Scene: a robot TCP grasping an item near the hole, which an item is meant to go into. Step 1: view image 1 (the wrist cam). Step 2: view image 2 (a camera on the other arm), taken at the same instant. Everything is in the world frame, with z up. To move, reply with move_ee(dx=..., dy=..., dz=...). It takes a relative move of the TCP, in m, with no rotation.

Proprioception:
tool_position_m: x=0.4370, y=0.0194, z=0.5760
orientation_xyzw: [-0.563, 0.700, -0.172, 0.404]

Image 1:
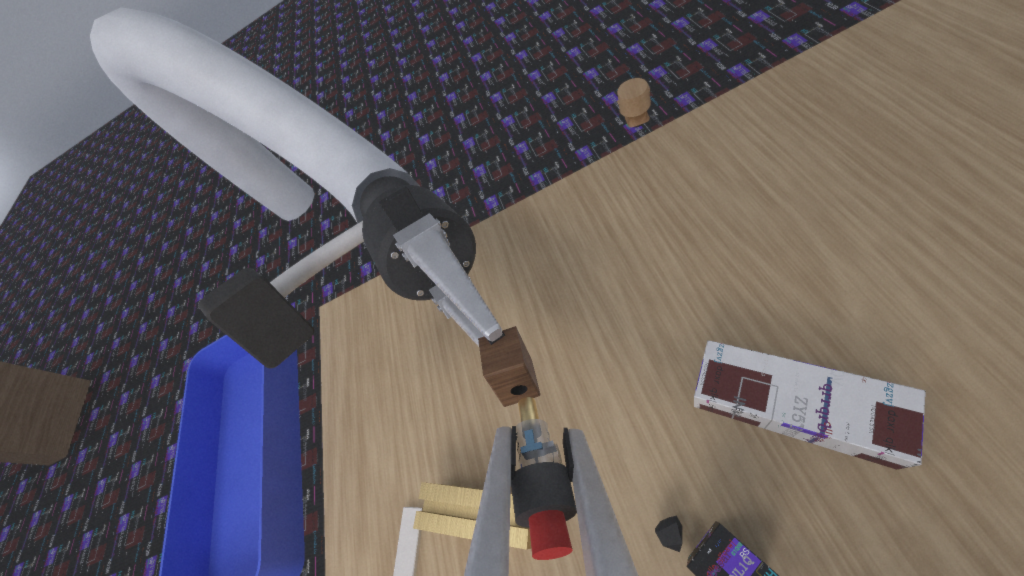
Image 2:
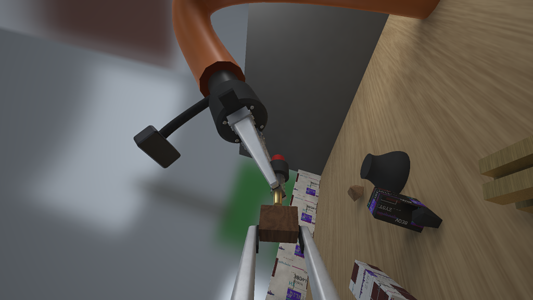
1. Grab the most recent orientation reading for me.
[-0.563, 0.700, -0.172, 0.404]
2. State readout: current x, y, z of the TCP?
x=0.4370, y=0.0194, z=0.5760
